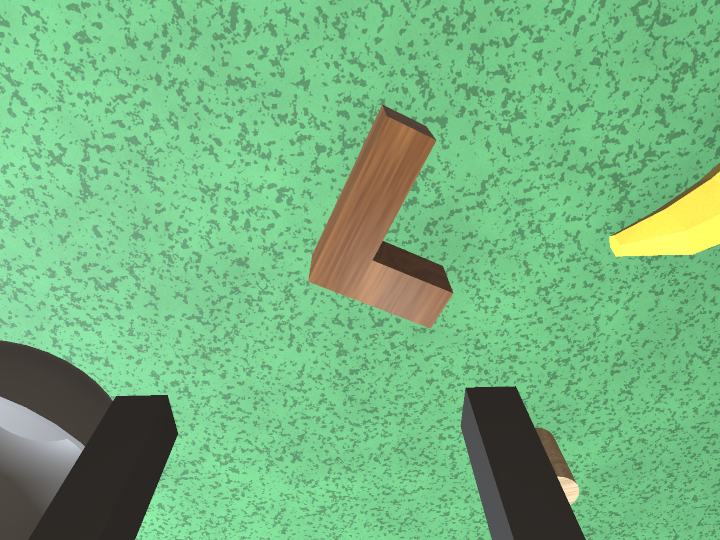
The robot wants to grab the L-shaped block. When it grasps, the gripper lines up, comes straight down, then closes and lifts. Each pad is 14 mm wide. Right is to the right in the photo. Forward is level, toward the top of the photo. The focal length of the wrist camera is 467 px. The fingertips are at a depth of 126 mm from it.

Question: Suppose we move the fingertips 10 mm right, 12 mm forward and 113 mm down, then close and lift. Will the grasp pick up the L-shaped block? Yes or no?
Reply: Yes

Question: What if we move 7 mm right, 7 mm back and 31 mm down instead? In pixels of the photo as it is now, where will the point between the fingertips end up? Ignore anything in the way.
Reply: [346, 356]

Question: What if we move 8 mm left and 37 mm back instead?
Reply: [298, 500]

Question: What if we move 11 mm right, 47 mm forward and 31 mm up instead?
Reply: [361, 340]

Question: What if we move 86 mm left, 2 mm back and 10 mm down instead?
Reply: [18, 395]
